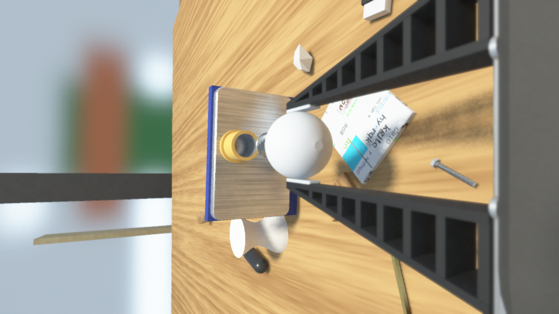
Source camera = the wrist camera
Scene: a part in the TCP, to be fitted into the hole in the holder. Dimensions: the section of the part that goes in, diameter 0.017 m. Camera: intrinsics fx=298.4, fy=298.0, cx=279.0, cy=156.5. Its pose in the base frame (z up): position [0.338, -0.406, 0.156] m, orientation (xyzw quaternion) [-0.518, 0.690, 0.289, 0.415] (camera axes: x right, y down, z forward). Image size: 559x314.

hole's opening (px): [245, 145]
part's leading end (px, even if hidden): [266, 145]
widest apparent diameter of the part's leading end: 23 px
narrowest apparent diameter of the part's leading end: 21 px
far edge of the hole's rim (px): [256, 144]
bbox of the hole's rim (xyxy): [234, 133, 256, 157]
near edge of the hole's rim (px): [234, 146]
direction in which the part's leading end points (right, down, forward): [-0.49, -0.04, 0.87]
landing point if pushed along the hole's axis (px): [245, 146]
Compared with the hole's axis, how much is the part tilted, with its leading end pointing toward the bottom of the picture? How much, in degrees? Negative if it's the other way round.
-2
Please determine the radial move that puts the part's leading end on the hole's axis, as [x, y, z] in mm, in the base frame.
[1.0, -0.3, -0.6]
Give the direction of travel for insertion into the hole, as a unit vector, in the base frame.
[0.30, 0.95, 0.00]
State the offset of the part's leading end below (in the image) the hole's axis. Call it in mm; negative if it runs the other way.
1.0
